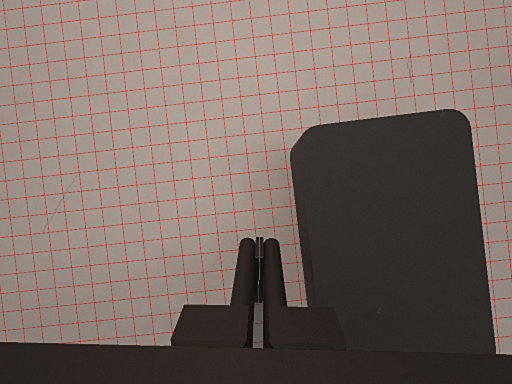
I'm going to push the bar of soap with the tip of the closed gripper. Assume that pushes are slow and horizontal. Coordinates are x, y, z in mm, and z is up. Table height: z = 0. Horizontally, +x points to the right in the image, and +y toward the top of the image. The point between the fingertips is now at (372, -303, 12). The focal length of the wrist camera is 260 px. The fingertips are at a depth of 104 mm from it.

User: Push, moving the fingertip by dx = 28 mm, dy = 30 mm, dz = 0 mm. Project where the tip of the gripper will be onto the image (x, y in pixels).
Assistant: (328, 183)

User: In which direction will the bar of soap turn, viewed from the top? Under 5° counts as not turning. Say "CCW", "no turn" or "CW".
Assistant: CW

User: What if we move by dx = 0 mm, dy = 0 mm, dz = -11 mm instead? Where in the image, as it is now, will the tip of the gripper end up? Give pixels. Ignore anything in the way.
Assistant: (259, 251)
